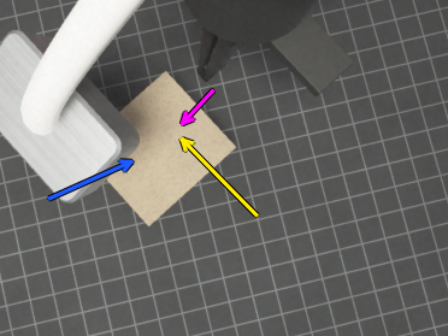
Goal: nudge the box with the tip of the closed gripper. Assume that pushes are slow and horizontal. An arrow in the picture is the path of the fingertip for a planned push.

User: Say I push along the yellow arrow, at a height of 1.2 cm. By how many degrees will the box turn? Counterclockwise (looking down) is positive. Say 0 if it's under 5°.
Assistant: 17
